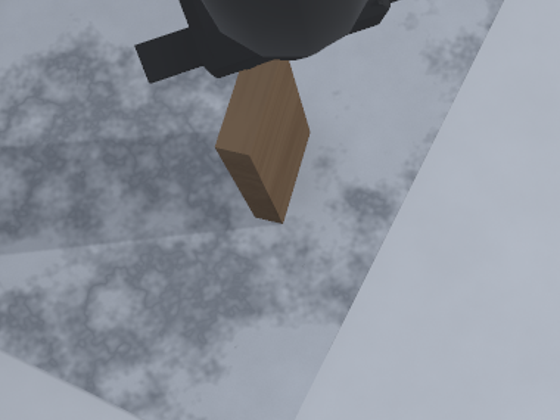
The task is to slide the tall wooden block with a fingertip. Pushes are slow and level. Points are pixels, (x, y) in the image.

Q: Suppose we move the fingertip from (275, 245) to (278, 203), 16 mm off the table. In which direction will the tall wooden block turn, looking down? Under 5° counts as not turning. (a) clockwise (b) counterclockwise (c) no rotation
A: c
